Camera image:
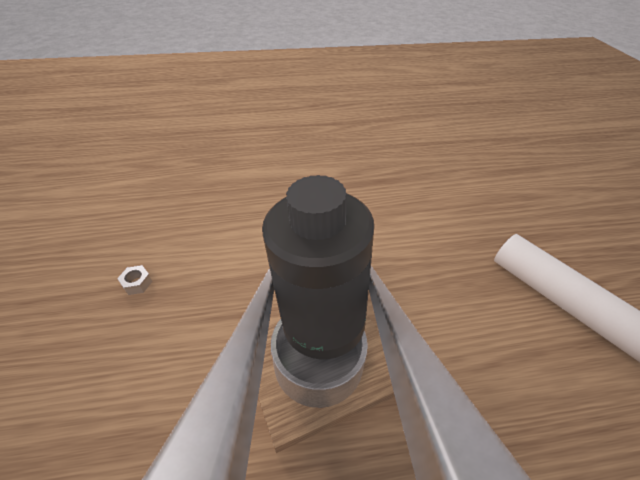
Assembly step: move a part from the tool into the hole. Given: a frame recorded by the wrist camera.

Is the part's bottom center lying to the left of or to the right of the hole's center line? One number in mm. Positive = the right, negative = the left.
2
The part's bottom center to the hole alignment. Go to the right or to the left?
left
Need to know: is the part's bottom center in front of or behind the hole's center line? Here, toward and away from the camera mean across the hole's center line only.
behind
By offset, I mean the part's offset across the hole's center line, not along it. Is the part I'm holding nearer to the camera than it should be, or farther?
It's farther than it should be.
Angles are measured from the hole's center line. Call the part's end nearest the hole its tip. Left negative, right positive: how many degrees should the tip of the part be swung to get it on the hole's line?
-3°
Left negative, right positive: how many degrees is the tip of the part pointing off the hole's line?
3°
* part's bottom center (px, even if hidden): (324, 322)
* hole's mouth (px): (319, 341)
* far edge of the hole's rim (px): (320, 304)
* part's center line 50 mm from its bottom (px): (319, 255)
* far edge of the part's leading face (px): (324, 292)
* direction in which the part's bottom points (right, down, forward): [0.04, 0.69, 0.72]
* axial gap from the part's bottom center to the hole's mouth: 5 mm
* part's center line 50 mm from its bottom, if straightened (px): (326, 254)
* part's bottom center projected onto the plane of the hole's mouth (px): (323, 327)
